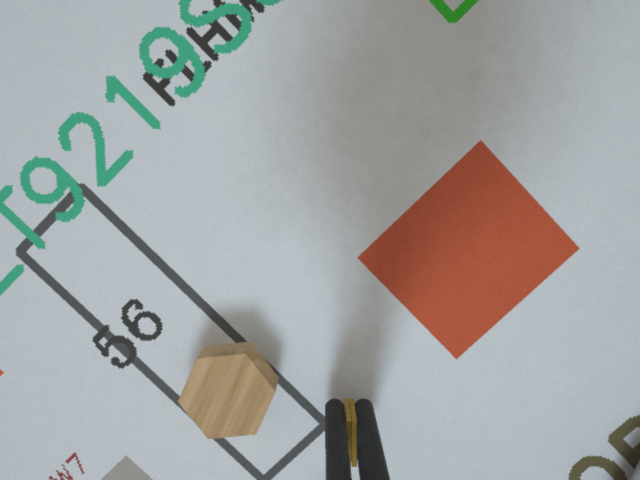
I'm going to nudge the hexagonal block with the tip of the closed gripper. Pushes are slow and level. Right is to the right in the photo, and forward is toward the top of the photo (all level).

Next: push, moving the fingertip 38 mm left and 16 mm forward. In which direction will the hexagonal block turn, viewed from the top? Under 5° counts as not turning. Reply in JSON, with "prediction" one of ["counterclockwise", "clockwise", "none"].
{"prediction": "counterclockwise"}

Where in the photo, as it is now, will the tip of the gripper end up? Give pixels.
(249, 378)

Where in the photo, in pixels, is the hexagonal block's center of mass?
(230, 389)

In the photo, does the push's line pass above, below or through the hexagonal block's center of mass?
Above it
